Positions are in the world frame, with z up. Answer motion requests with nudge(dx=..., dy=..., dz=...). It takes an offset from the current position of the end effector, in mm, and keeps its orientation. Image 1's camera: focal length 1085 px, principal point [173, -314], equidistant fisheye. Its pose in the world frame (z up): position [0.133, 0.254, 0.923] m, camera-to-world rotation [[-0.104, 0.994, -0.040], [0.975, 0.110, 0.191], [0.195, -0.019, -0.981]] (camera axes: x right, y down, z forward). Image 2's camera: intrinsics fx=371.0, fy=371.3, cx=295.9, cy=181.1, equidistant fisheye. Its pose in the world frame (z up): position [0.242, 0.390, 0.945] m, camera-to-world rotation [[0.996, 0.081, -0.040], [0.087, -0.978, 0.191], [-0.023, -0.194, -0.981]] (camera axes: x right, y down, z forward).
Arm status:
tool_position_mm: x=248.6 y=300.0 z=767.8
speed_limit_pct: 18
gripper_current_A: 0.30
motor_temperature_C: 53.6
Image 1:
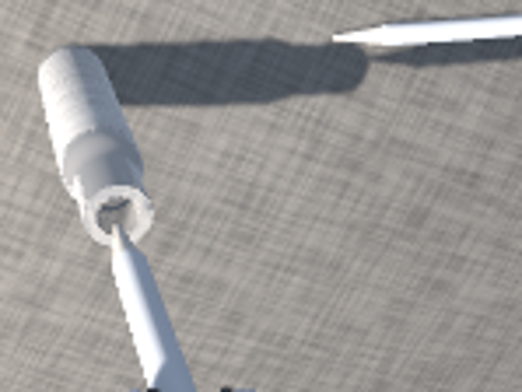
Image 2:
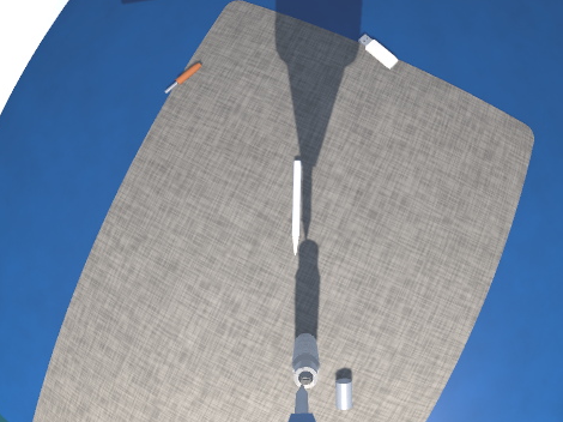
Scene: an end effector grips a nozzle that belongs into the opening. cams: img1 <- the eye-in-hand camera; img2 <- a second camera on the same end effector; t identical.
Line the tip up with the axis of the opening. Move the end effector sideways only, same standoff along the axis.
nudge(dx=2.3, dy=2.0, dz=0.0)
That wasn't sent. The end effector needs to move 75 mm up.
nudge(dx=0.0, dy=0.0, dz=75.0)
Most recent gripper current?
0.30 A
